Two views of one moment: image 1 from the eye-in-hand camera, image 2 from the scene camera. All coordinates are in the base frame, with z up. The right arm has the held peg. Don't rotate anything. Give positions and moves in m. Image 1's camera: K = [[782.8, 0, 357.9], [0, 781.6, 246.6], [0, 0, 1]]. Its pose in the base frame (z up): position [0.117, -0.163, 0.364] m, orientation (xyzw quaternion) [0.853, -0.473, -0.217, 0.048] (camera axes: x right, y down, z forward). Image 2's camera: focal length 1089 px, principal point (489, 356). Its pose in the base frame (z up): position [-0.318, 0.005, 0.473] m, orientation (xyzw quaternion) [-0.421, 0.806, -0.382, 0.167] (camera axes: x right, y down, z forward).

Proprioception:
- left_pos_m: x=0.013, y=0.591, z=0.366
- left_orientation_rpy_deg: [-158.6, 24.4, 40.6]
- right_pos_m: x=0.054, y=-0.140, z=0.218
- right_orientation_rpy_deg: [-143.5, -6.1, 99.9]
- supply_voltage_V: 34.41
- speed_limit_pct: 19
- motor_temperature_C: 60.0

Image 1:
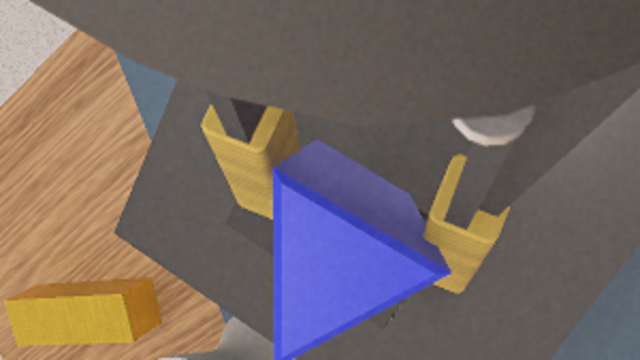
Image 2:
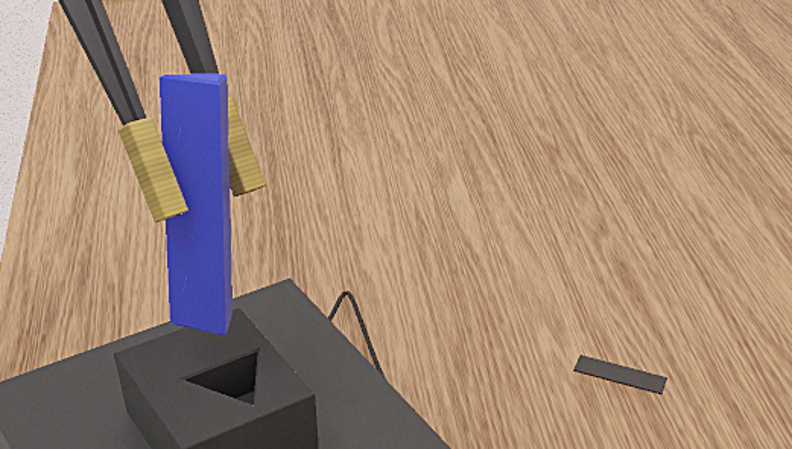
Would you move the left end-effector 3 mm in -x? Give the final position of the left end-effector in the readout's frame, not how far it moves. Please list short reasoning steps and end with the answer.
Now at x=0.013, y=0.591, z=0.366
Move by x=-0.003, y=0.000, z=0.000
x: 0.013 - 0.003 = 0.010
y: 0.591 + 0.000 = 0.591
z: 0.366 + 0.000 = 0.366
=> x=0.010, y=0.591, z=0.366

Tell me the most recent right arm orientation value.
[-143.5, -6.1, 99.9]

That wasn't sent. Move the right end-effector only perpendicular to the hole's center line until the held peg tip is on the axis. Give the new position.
x=0.042, y=-0.142, z=0.218
